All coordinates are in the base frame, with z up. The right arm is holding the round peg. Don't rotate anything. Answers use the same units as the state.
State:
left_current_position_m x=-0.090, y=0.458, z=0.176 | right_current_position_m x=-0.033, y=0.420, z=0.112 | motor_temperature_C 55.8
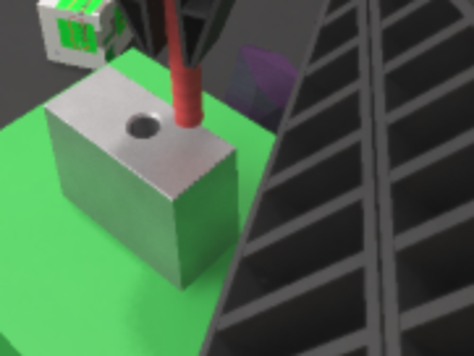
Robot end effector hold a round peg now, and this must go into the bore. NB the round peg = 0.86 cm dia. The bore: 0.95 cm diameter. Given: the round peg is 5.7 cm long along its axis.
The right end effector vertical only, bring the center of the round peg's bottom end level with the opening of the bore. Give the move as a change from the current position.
x=0.000, y=0.000, z=-0.006
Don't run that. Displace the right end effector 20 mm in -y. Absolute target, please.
x=-0.033, y=0.400, z=0.112
